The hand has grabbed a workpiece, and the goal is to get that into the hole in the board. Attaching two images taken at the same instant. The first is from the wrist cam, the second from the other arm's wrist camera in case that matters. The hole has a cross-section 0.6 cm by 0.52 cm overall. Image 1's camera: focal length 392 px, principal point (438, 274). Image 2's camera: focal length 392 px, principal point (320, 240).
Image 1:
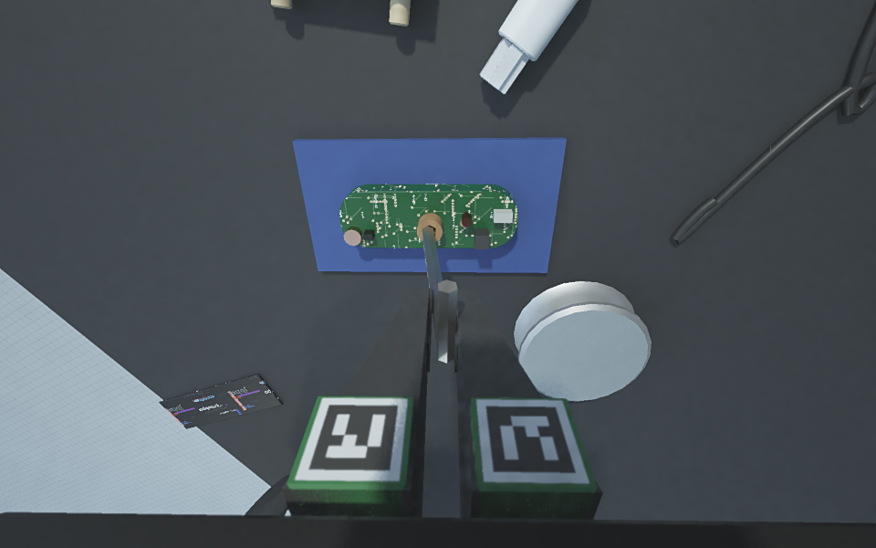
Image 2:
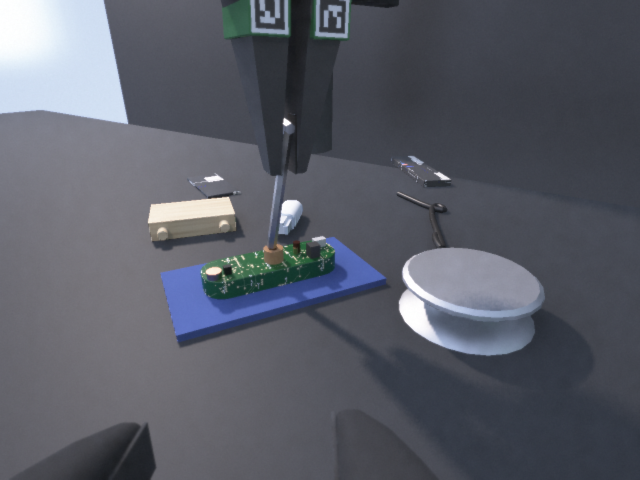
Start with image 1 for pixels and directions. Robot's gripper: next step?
Swing the workpiece's tail end 9 deg left and 5 deg toward the camera, pivoting on its tip. Move the workpiece 1 mm right. Then slide it straight in.

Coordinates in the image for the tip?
(427, 231)

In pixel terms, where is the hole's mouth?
(429, 231)

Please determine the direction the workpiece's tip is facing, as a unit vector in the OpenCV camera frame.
[-0.10, -0.60, 0.79]

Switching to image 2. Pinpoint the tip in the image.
(271, 247)

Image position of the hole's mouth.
(273, 248)

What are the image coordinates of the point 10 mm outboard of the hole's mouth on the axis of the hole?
(272, 231)

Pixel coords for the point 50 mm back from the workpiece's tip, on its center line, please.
(283, 161)

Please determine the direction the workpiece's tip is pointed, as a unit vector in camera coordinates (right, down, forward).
[-0.18, 0.88, 0.45]

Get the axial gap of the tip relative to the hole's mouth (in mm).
1 mm

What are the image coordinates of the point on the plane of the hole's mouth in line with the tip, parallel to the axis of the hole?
(271, 247)

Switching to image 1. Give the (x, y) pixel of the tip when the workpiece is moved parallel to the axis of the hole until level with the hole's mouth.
(427, 230)

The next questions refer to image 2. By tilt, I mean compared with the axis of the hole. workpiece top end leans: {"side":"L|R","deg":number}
{"side":"R","deg":10}

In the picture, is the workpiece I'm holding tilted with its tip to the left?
Yes
